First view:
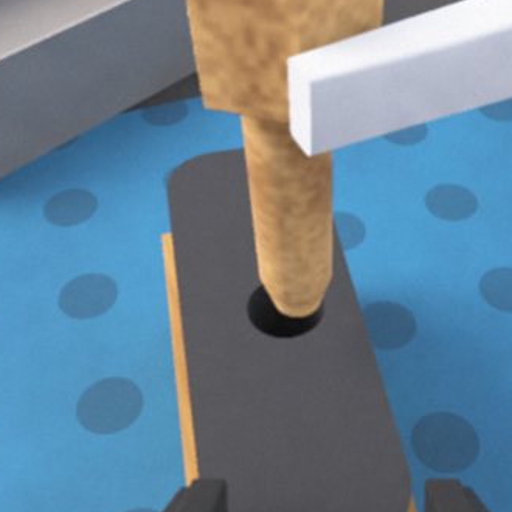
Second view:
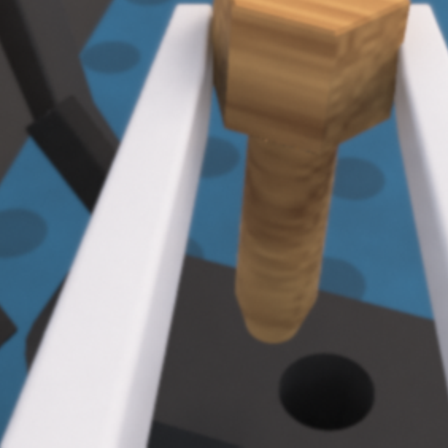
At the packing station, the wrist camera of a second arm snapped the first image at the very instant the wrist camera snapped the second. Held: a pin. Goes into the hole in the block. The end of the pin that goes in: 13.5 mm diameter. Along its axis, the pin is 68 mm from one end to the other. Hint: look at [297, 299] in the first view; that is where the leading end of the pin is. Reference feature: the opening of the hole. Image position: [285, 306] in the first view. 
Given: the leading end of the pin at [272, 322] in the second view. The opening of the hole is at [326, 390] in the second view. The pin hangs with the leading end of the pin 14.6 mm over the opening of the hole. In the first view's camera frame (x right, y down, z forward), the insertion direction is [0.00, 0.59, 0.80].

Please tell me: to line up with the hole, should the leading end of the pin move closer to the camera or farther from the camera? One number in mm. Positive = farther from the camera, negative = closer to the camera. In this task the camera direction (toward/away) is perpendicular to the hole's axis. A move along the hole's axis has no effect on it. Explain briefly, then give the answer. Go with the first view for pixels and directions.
The first view: bottom at [297, 299], hole at [285, 306]
The second view: bottom at [272, 322], hole at [326, 390]
Let g be the gap along the axis, d the offset away from the first view's camera, and s the offset to the right in the first view
s ≈ 2.5 mm
In the first view it looks 1.3 mm out along the axis: 0.62 g + 0.79 d - 0.01 s = 1.3
In the second view it looks 10.1 mm out along the axis: 0.64 g - 0.26 d - 0.72 s = 10.1
Solving: g = 14.6 mm, d = -9.8 mm
Final answer: 9.8
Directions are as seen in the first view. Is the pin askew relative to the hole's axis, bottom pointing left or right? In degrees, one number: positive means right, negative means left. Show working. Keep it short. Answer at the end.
Bottom at [297, 299]
50 mm back along its center line: [283, 58]
If it were straight, that would be at [285, 69]
The difference has a component of 1.3 px left
At about 7.31 px/mm, that's 1.3 / 7.31 = 0.2 mm
Its top leans asin(0.2 / 50) = 0° that way
Final answer: 0
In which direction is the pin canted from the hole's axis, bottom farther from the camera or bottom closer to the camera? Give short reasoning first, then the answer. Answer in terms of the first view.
Bottom at [297, 299]
50 mm back along its center line: [283, 58]
If it were straight, that would be at [285, 69]
The difference has a component of 10.9 px farther from the camera
At about 4.26 px/mm, that's 10.9 / 4.26 = 2.6 mm
Its top leans asin(2.6 / 50) = 3° that way, so its bottom points closer to the camera
Final answer: Closer
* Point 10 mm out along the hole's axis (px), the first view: [283, 276]
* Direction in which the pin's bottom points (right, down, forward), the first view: [0.01, 0.63, 0.77]
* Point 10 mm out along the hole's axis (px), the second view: [330, 351]
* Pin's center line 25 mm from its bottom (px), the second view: [284, 213]
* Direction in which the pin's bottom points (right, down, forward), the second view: [-0.09, 0.81, 0.58]
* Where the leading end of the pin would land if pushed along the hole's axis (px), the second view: [269, 380]
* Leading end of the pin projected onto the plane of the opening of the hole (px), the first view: [300, 342]
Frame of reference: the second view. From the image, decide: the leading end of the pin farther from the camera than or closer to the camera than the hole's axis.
Farther
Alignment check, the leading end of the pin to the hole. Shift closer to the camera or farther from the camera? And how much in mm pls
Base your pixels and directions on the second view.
1.4 mm closer
